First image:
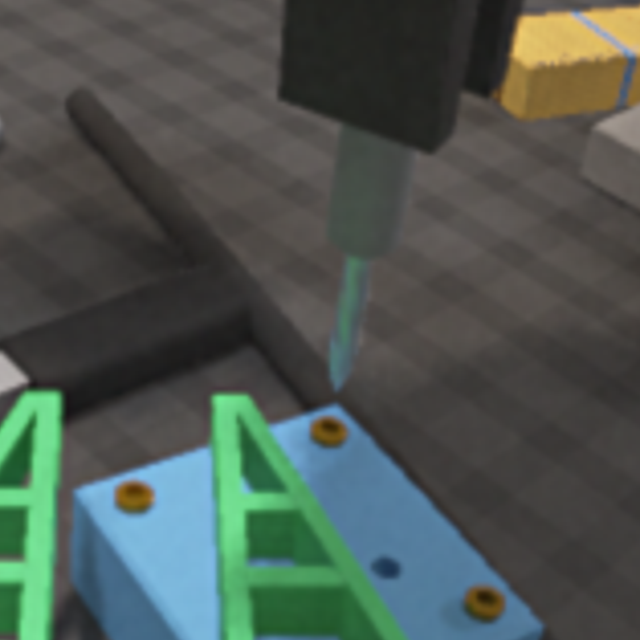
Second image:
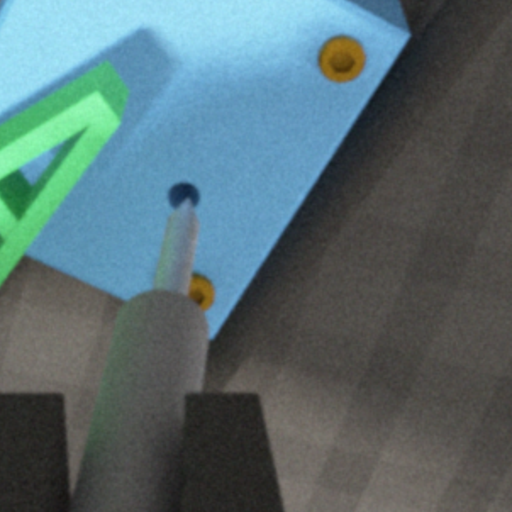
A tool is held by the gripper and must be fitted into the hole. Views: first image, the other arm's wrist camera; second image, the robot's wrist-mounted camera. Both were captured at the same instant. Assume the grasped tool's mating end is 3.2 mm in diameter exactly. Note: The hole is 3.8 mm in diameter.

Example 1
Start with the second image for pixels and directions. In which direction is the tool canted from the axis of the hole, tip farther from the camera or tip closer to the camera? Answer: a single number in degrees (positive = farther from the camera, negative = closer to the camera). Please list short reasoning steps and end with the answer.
Tip at (187, 200)
30 mm back along its center line: (152, 382)
If it were straight, that would be at (183, 376)
The difference has a component of 8.0 px farther from the camera
At about 10.36 px/mm, that's 8.0 / 10.36 = 0.8 mm
Its back end leans asin(0.8 / 30) = 2° that way, so its tip points closer to the camera
So: -2
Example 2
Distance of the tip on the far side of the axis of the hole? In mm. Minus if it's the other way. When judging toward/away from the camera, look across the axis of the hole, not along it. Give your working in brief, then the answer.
The second image: tip at (187, 200), hole at (183, 196)
The first image: tip at (337, 389), hole at (386, 568)
Let g be the gap along the axis, d the offset away from the second image's camera, and s the offset to the right in the second image
s ≈ 0.4 mm
In the second image it looks 0.4 mm out along the axis: 0.46 g + 0.89 d = 0.4
In the first image it looks 18.2 mm out along the axis: 0.71 g - 0.21 d + 0.67 s = 18.2
Solving: g = 22.0 mm, d = -10.9 mm
So: -10.9
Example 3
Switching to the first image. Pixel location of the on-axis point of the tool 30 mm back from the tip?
(373, 173)
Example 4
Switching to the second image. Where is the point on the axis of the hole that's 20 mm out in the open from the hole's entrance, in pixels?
(181, 286)
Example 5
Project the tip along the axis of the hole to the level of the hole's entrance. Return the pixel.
(189, 109)
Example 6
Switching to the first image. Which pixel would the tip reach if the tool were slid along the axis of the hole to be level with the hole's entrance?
(310, 526)
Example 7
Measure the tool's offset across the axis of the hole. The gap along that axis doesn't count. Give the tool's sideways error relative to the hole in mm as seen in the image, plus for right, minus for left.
-10.2 mm
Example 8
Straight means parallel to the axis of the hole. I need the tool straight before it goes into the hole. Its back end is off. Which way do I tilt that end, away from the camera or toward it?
Away from the camera.
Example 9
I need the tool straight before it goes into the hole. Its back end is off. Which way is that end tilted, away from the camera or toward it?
Toward the camera.
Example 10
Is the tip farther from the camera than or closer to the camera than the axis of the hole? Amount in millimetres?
Farther, 4.1 mm
